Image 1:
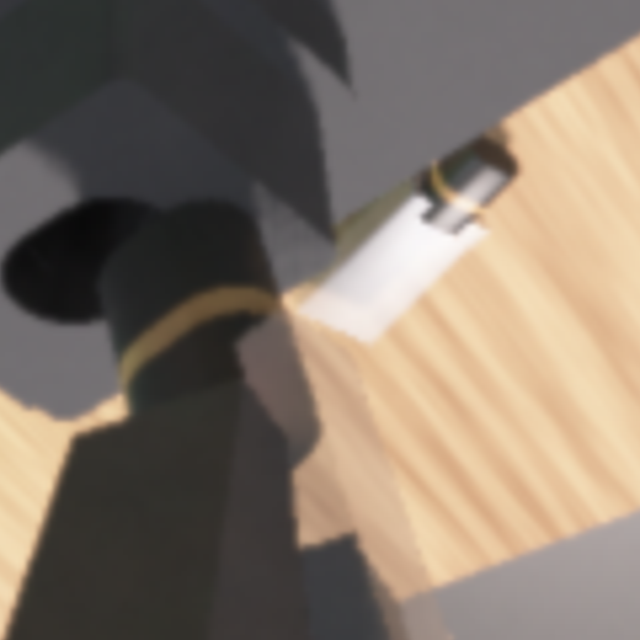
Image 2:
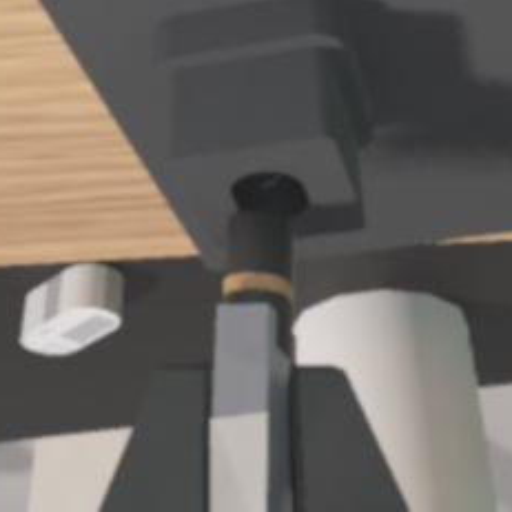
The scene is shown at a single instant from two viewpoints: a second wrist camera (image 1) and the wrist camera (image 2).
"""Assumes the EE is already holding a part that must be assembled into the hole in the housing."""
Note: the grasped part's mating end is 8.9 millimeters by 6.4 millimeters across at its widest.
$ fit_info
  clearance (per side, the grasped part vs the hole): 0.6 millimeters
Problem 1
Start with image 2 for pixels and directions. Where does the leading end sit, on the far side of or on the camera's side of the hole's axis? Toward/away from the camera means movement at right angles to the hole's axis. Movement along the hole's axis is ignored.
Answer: Far side

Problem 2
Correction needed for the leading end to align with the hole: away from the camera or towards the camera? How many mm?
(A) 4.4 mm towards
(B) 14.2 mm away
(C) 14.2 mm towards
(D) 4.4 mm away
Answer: A

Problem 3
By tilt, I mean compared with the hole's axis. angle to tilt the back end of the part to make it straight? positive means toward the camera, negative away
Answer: +8°

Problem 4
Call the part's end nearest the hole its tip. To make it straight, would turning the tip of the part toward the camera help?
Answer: No

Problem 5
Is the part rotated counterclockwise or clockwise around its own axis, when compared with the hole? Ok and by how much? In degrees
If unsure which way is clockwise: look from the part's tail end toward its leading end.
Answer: 0°

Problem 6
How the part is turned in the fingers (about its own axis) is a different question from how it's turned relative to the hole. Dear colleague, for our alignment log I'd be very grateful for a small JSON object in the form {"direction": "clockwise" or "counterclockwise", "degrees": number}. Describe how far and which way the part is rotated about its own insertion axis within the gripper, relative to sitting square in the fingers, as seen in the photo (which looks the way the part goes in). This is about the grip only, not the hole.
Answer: {"direction": "counterclockwise", "degrees": 16}

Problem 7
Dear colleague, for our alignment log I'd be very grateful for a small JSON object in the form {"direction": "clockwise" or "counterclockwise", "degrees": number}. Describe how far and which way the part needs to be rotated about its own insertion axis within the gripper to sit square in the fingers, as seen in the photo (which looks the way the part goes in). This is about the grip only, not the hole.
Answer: {"direction": "clockwise", "degrees": 16}
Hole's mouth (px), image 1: (92, 262)
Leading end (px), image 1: (179, 257)
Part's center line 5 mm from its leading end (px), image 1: (199, 330)
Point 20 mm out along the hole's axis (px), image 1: (94, 602)
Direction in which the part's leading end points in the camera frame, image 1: [-0.18, -0.57, 0.80]
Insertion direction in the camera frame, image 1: [-0.03, -0.60, 0.80]
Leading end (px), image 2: (260, 224)
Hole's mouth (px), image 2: (270, 196)
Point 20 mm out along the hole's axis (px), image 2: (278, 402)
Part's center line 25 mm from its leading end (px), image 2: (254, 499)
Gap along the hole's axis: 0.8 mm
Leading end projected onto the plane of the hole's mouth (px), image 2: (260, 217)
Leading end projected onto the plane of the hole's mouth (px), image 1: (178, 246)

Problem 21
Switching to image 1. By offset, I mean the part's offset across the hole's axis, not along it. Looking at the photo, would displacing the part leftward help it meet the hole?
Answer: Yes

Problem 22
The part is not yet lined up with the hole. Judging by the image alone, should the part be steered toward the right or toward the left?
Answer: Toward the left

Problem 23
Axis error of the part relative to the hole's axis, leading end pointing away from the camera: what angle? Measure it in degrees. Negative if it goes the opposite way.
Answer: 1
